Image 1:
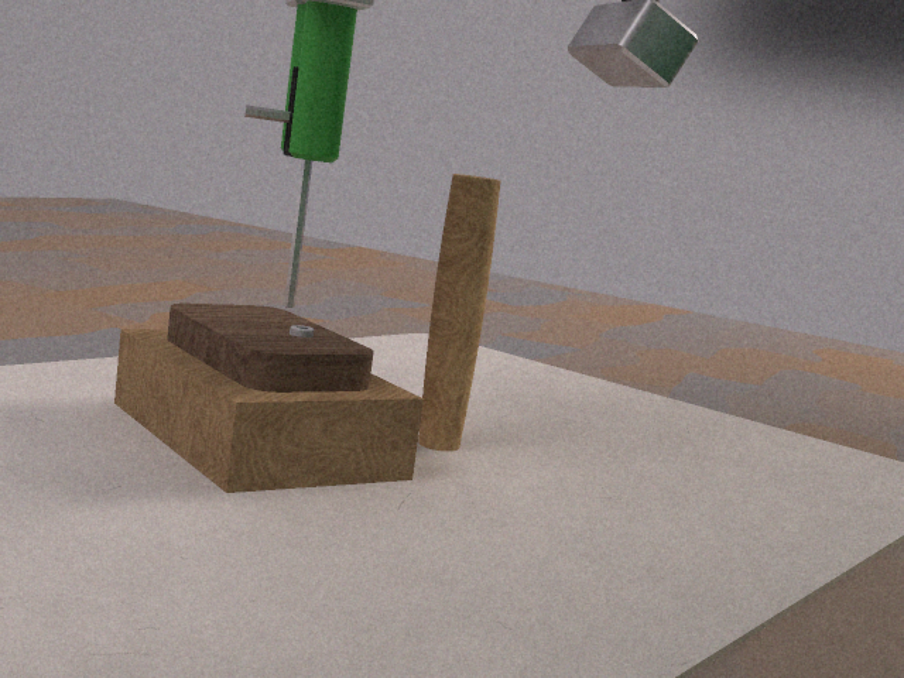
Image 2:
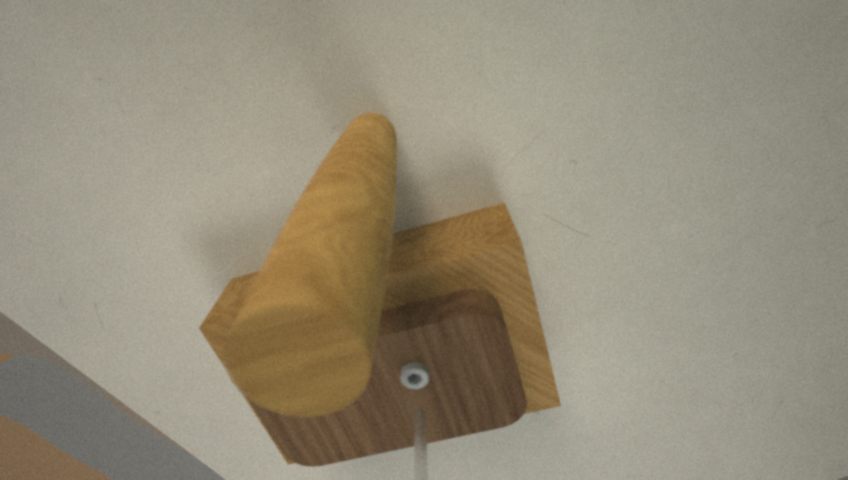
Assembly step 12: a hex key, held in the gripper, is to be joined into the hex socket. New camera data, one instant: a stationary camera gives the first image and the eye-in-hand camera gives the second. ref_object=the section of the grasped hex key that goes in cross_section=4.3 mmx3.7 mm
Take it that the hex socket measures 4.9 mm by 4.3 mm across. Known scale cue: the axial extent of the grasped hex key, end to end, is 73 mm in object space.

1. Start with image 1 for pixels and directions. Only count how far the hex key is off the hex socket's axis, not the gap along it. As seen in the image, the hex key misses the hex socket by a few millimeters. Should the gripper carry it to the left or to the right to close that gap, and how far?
To the right, 6 mm

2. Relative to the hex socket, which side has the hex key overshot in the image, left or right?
Left

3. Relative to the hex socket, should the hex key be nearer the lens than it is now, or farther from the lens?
Farther
